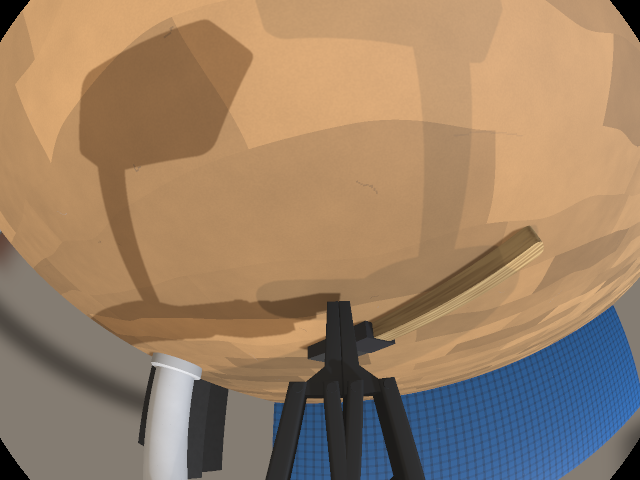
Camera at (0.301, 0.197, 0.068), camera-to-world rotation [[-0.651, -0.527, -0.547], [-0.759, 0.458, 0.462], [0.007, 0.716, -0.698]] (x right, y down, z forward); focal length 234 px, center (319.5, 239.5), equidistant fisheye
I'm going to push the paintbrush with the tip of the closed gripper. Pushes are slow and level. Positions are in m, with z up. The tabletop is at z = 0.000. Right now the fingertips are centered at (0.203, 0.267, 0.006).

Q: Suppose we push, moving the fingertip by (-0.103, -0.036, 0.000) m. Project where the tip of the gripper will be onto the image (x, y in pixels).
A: (443, 331)

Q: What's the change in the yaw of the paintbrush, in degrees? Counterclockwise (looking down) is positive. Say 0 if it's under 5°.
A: -27

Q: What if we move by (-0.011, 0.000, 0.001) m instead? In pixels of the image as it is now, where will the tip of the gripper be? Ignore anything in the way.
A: (348, 316)

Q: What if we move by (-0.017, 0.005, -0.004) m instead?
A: (347, 315)
